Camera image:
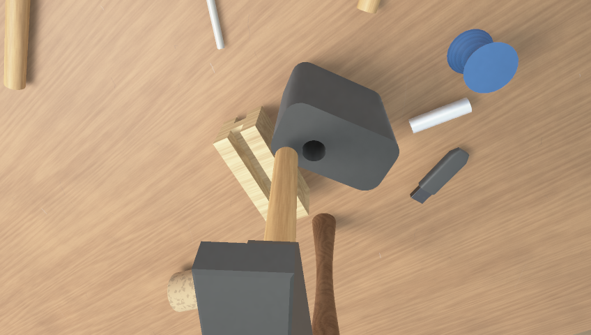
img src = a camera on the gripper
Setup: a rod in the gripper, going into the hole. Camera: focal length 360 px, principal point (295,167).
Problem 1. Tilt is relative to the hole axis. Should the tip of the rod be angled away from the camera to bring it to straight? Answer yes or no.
no
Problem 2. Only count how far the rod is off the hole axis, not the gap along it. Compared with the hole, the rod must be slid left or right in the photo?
Right
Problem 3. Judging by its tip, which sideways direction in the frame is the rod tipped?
Left
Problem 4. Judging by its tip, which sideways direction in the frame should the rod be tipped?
Right
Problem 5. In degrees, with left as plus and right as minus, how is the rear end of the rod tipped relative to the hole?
-2°
